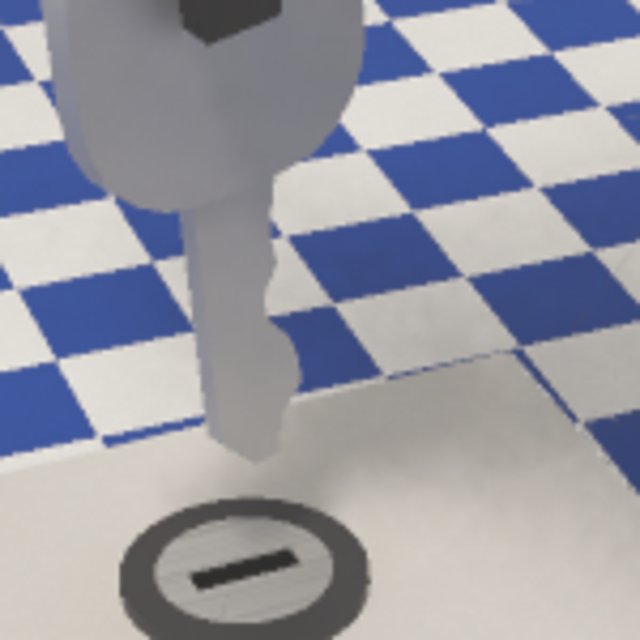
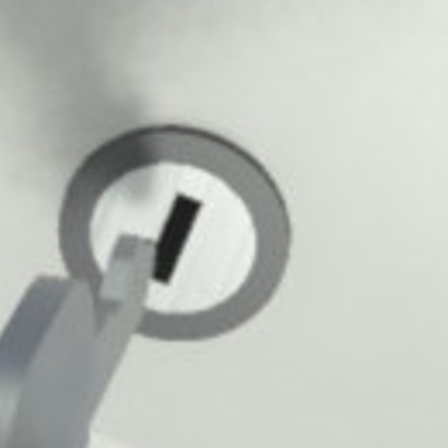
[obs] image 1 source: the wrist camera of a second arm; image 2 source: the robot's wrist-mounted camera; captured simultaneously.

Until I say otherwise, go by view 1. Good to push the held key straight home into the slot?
No. Tilt the held key's rear end 3 degrees to the right and 4 degrees toward the viewer, pivoting on its tip. Twist it 17 degrees clockwise, as seen from its rear end. Move the held key 1.7 mm to the left and 3.2 mm toward the viewer. Then push it straight in.
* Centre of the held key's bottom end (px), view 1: (259, 454)
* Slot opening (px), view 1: (244, 569)
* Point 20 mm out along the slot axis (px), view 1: (232, 356)
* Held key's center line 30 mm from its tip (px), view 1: (218, 93)
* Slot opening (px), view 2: (172, 239)
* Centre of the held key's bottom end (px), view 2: (143, 250)
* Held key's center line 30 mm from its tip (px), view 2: (47, 439)
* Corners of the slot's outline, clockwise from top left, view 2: (176, 190), (204, 201), (168, 286), (141, 275)
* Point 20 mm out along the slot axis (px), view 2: (141, 355)
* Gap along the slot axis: 8.9 mm
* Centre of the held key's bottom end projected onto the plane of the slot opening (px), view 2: (157, 203)
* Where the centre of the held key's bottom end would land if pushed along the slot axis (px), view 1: (264, 545)
